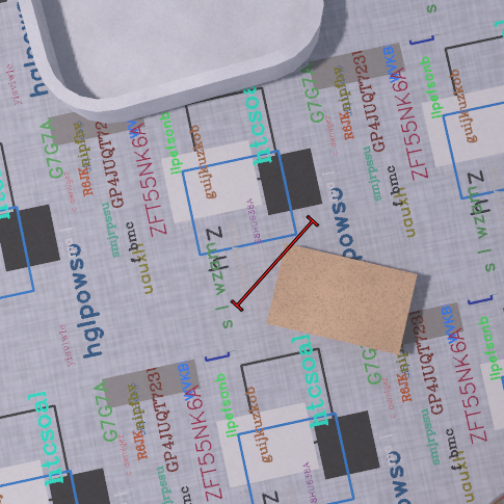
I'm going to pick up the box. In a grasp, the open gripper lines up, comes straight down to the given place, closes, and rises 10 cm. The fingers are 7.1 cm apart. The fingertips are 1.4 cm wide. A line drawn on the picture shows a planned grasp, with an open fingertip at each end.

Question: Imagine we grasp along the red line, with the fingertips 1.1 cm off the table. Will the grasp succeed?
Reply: No
